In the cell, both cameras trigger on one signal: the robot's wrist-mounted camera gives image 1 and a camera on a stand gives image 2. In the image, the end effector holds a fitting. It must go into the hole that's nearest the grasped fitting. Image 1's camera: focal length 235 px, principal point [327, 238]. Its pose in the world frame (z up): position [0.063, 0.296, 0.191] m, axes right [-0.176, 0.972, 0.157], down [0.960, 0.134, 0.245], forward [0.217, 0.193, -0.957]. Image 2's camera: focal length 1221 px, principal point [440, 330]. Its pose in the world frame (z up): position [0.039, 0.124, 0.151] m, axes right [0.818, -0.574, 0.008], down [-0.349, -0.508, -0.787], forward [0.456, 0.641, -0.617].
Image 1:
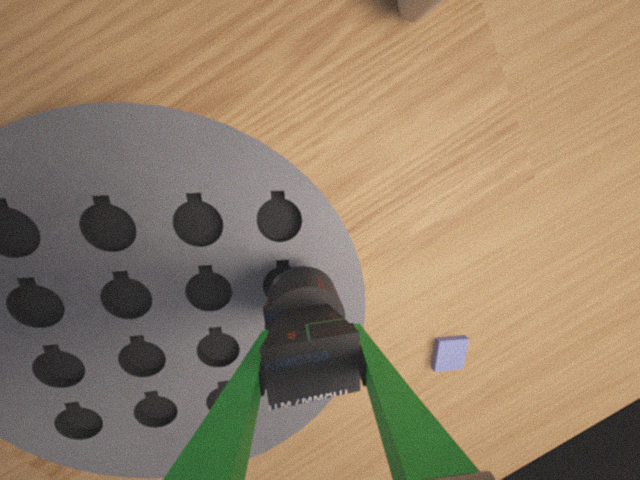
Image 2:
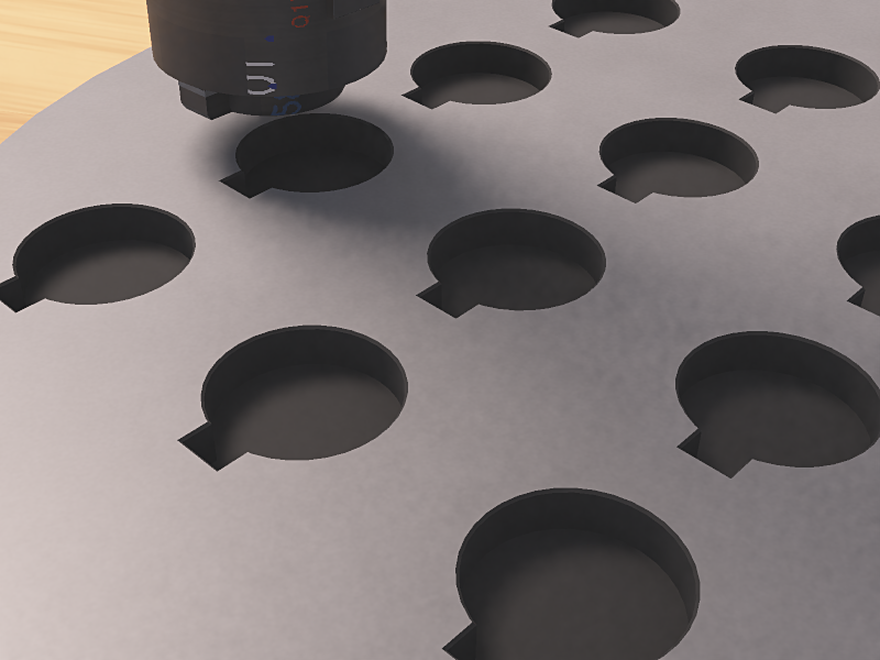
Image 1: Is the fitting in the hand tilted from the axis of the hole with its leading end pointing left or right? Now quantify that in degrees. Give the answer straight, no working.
Left, 1.5°
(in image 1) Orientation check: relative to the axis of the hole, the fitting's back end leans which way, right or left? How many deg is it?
Right, 1.5°
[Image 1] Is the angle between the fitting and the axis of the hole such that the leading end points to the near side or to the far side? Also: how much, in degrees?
Near side, 2.6°
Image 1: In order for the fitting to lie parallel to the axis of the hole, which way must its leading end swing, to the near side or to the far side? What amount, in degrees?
Far side, 2.6°
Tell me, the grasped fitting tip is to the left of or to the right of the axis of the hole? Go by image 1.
Right
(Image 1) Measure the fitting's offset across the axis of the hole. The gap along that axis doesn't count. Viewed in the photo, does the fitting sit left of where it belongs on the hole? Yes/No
No
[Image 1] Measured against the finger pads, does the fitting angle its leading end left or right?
Left
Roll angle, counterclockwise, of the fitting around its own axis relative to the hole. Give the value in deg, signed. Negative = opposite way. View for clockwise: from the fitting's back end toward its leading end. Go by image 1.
2.1
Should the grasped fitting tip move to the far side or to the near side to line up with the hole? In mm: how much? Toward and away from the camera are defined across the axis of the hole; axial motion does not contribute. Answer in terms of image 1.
0 mm
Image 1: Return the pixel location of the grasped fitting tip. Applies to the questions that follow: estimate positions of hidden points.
[301, 290]
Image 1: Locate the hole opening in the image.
[284, 285]
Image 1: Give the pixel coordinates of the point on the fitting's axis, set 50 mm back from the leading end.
[309, 342]
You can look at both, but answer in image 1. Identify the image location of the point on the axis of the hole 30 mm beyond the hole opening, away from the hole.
[283, 307]
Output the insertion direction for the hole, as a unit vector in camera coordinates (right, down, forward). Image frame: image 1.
[-0.16, -0.25, 0.96]
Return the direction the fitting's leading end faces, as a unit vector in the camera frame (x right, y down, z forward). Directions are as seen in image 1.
[-0.18, -0.29, 0.94]
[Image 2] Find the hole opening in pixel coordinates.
[314, 150]
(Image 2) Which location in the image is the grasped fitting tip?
[272, 85]
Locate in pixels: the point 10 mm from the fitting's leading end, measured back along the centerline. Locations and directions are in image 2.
[269, 34]
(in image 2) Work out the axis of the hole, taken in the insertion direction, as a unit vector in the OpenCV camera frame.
[-0.01, 0.79, 0.62]
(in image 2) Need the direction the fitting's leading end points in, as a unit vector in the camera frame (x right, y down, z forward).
[-0.02, 0.82, 0.58]
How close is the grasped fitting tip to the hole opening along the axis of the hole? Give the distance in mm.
9 mm
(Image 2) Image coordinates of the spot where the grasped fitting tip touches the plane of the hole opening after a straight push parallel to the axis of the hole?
[276, 129]
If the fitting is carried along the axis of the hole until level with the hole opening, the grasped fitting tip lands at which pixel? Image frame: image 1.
[300, 284]
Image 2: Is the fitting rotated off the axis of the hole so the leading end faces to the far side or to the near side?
Near side
